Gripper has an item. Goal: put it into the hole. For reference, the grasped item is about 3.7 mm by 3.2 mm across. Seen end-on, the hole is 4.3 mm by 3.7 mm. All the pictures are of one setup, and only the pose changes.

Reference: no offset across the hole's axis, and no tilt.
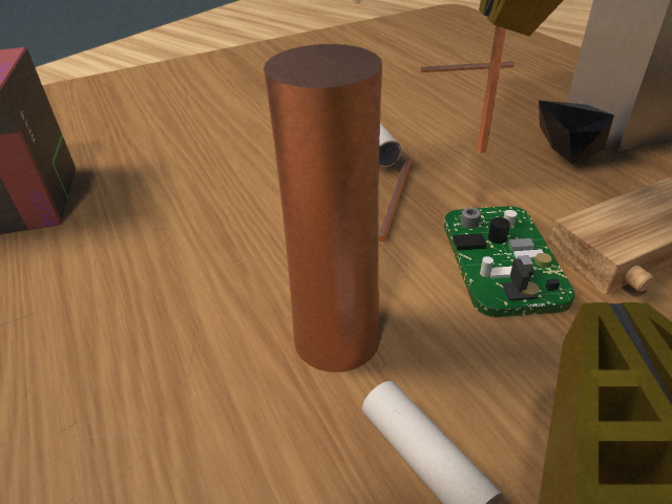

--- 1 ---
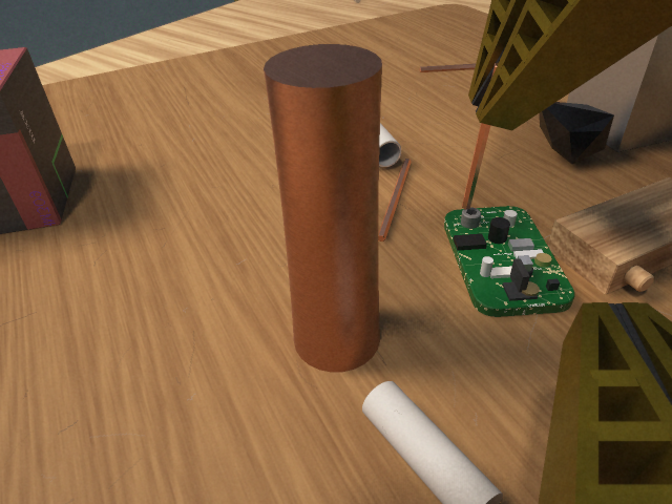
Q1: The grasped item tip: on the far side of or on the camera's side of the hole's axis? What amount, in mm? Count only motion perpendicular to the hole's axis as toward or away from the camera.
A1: 2 mm to the far side

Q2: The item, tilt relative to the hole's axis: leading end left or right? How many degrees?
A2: 4° left

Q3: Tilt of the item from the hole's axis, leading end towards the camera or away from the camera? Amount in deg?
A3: 9° away
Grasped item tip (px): [465, 206]

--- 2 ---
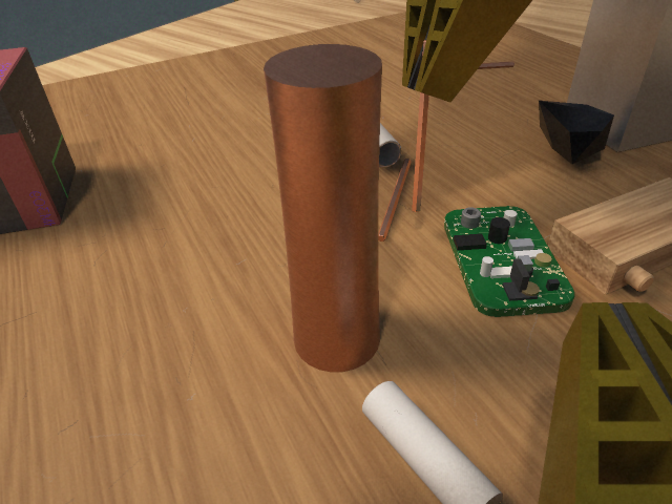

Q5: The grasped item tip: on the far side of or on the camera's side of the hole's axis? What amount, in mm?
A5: 6 mm to the camera's side

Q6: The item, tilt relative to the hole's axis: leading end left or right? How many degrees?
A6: 1° right

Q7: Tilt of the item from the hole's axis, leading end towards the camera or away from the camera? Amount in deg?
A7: 13° towards
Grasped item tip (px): [416, 210]

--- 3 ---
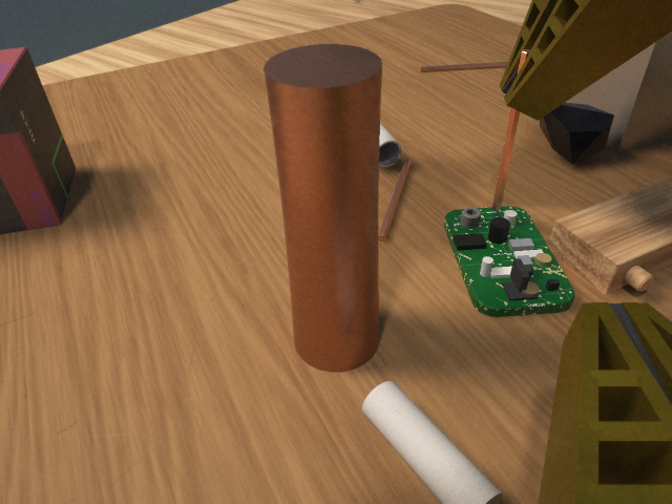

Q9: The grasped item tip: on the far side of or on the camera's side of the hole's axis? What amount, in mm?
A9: 5 mm to the far side

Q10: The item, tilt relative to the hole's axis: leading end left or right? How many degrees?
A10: 0°

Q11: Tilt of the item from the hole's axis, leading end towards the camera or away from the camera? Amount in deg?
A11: 0°
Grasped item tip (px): [496, 208]

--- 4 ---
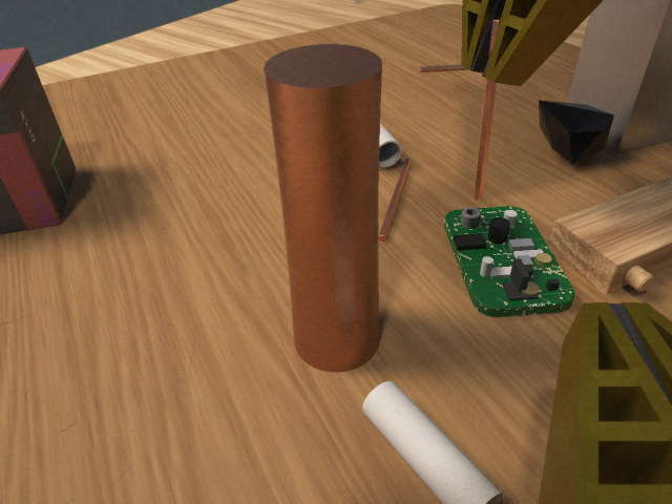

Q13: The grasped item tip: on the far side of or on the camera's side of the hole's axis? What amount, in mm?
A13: 5 mm to the camera's side

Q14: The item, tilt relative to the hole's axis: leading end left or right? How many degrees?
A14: 3° right

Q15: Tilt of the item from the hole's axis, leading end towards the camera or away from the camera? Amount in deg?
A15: 7° towards
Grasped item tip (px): [477, 198]

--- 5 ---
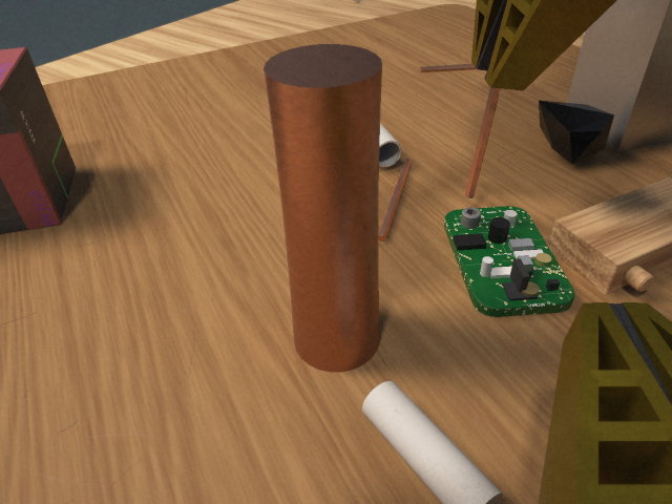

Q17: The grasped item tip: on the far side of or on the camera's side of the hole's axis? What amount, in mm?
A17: 1 mm to the camera's side

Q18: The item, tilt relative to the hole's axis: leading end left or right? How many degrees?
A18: 4° left

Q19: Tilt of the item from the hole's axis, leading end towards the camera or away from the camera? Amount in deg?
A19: 10° towards
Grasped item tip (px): [469, 196]

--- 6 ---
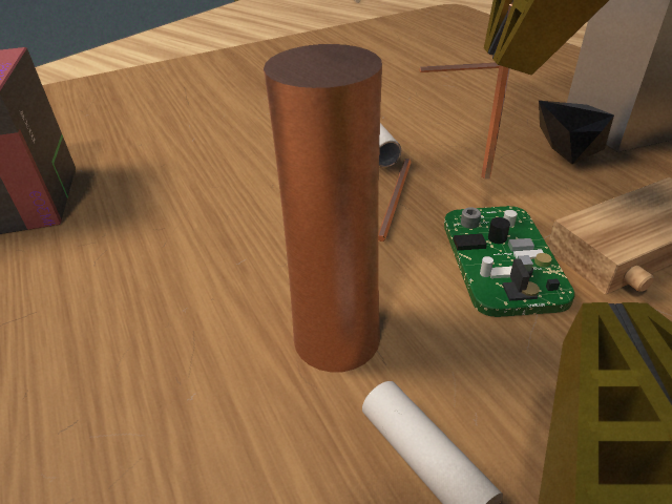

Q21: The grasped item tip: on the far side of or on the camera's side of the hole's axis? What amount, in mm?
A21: 4 mm to the far side

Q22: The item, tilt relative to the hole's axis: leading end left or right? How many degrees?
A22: 0°

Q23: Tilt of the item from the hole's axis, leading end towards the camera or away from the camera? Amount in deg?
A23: 1° away
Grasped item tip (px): [485, 177]

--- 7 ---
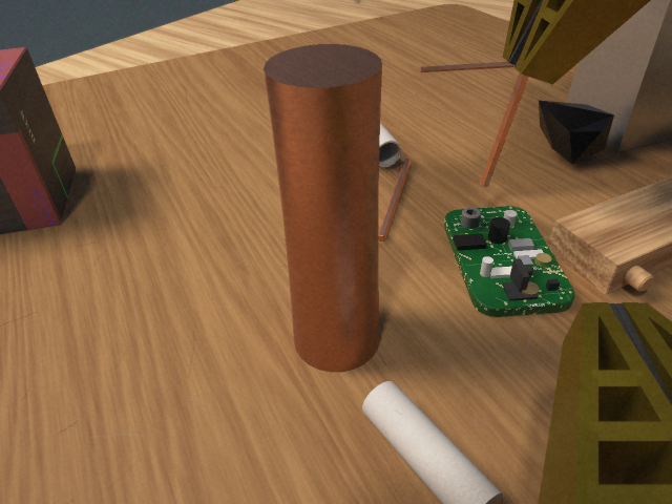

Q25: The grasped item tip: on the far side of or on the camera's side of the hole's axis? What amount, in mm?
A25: 2 mm to the far side

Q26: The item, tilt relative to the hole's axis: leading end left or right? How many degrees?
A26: 9° left

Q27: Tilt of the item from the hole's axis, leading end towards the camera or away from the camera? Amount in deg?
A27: 3° towards
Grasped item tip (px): [484, 184]
